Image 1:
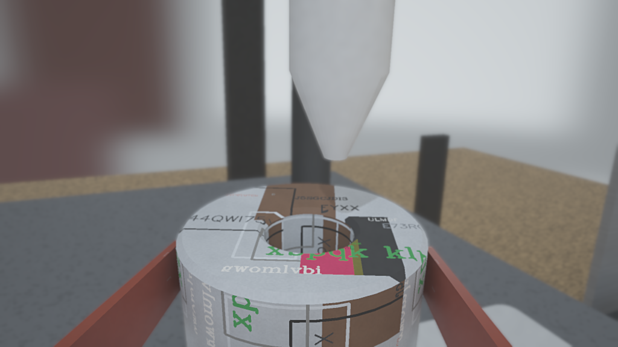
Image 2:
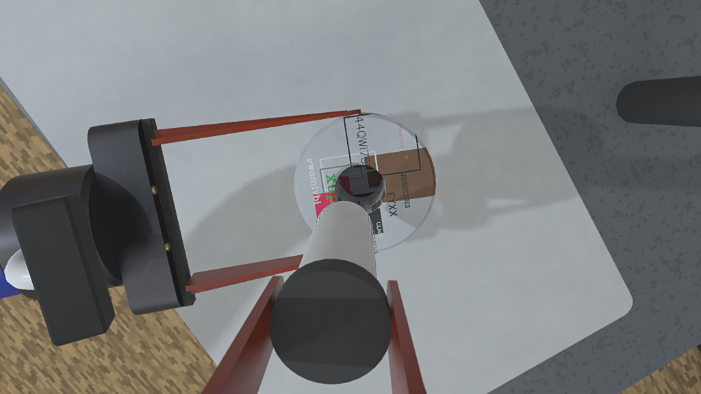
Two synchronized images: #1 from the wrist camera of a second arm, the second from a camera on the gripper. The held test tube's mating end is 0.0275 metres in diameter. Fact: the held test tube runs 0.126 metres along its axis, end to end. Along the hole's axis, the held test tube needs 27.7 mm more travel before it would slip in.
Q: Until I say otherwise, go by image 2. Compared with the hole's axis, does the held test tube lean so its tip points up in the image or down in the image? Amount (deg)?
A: 0°
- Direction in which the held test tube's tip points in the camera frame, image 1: [-0.02, 0.95, 0.33]
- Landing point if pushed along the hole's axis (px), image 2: (347, 205)
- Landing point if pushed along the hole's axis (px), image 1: (332, 241)
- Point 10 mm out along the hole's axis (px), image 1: (309, 200)
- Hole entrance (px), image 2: (360, 190)
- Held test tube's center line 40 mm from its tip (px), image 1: (341, 10)
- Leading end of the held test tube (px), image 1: (335, 157)
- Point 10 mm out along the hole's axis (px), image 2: (360, 193)
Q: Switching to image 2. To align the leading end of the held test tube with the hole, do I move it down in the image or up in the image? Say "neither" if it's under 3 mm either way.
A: Up
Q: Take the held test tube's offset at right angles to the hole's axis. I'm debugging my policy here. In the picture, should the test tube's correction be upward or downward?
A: Upward
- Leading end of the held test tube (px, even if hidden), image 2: (345, 216)
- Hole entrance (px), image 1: (308, 227)
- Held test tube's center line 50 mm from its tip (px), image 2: (341, 244)
